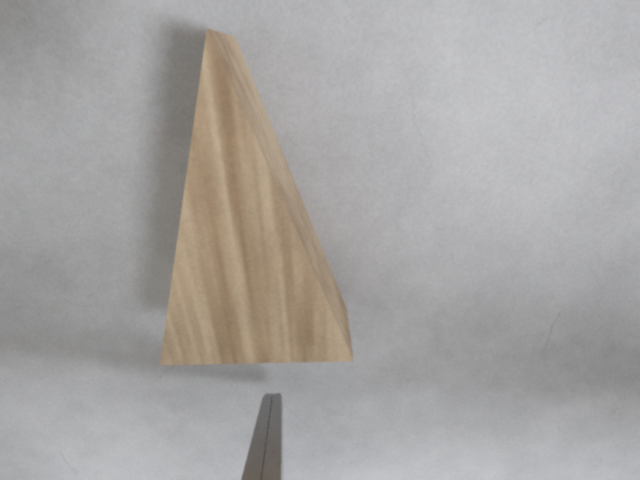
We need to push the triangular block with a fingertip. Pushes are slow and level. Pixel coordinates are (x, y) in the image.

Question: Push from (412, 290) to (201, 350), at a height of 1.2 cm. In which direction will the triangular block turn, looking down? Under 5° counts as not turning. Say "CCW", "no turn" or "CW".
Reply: CW
